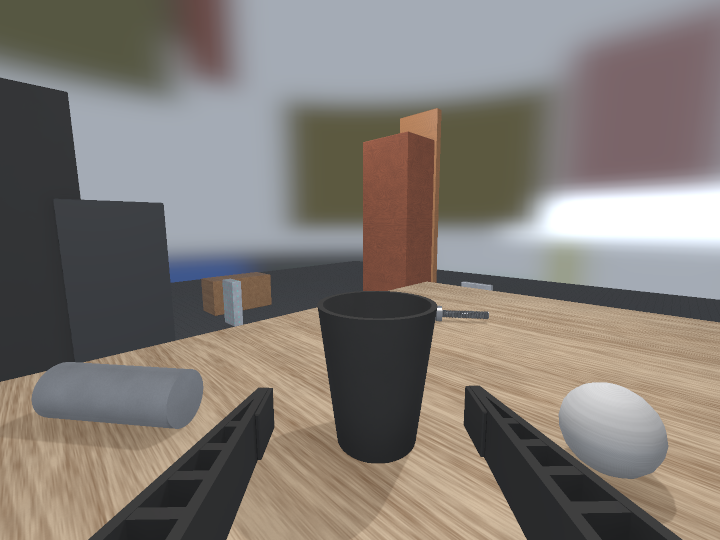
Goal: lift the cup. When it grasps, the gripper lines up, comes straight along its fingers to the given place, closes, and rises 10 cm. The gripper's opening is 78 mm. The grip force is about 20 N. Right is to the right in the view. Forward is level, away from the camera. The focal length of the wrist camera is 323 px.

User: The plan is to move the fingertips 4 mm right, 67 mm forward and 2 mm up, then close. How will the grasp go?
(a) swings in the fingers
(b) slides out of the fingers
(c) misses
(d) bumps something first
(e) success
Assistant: e

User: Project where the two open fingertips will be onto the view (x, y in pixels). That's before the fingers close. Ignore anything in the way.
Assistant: (308, 343) and (435, 342)
